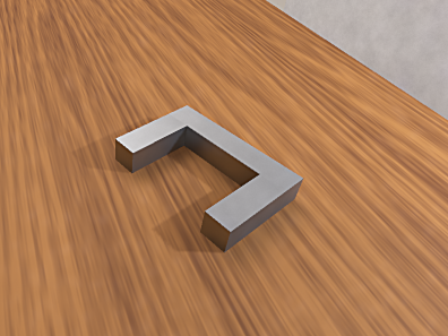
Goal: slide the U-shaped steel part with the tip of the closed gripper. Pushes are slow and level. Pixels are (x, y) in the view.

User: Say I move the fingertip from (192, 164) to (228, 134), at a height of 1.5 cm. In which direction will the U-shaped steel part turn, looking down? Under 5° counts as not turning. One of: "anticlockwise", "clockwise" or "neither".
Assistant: clockwise
